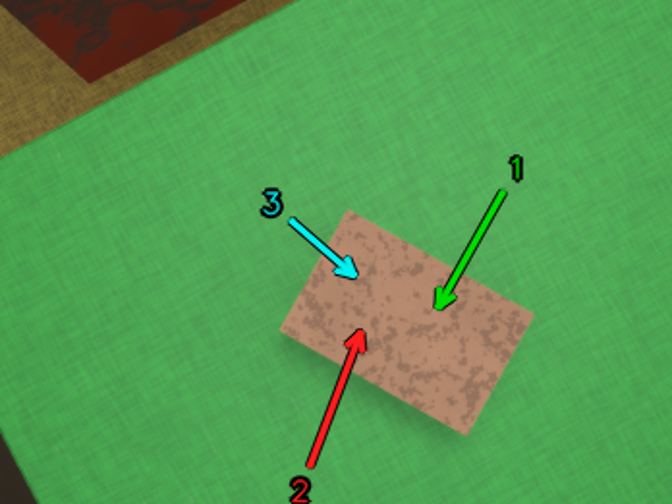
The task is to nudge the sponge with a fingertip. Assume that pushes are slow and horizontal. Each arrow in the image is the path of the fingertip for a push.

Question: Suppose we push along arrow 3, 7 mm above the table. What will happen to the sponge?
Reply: It slides along with almost no turn.
